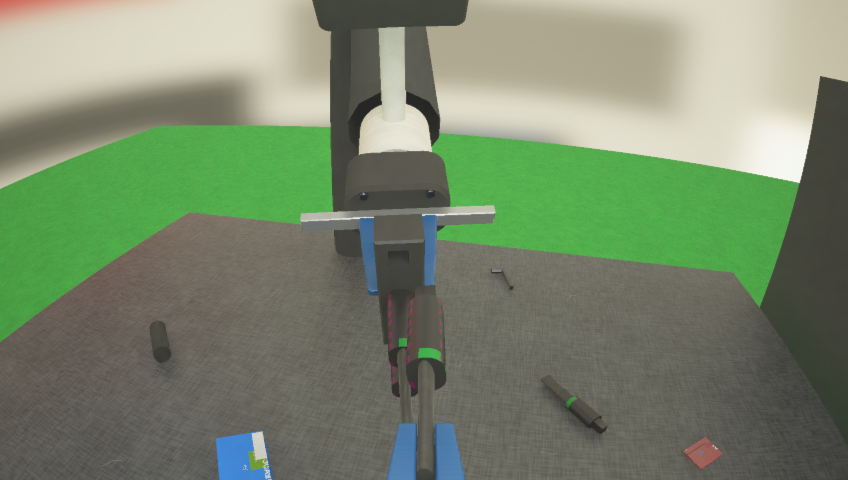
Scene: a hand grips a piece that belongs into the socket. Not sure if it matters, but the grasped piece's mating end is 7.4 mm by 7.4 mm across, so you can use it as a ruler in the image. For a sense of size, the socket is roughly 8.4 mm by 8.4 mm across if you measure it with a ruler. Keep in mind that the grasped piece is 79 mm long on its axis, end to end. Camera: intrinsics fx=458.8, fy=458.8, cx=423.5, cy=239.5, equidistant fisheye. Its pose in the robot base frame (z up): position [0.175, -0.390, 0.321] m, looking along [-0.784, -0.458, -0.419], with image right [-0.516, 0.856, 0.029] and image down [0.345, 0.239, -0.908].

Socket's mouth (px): (398,258)
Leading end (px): (426,293)
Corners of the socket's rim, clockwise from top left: (387,251), (408,250), (409,265), (388,266)
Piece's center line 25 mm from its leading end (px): (426,337)
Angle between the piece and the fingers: 0°
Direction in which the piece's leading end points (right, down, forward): [0.00, -0.51, 0.86]
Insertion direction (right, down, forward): [-0.07, -0.65, 0.75]
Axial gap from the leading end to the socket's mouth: 21 mm
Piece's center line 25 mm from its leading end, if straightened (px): (431,346)
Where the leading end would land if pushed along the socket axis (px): (422,256)
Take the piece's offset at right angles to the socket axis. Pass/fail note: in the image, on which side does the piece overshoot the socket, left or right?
Right
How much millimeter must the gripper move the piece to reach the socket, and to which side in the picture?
10 mm to the left
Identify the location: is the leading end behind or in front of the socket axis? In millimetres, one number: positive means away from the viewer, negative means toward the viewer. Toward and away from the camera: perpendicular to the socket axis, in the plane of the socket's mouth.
0
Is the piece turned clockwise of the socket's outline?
No.
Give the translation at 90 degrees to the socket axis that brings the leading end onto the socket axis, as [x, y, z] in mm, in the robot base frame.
[5.5, -8.2, -1.1]
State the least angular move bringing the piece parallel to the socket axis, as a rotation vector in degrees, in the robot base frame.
[-5, 9, 5]
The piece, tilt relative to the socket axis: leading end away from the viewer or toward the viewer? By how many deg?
11° away
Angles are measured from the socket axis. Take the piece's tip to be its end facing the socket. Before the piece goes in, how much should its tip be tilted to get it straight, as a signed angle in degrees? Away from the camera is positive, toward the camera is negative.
-11°
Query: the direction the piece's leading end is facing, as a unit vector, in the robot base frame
[-0.85, -0.51, 0.10]
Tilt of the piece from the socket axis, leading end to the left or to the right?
Right
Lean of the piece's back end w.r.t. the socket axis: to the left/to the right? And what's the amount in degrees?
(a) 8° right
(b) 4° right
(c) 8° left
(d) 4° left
d
